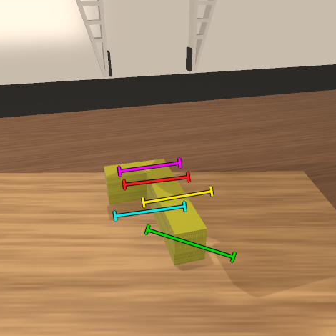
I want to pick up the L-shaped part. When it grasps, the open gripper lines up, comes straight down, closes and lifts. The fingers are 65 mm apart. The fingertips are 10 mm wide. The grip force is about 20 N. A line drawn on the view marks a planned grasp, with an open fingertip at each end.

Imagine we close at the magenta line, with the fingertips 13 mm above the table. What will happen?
The fingers miss it, and close on air.
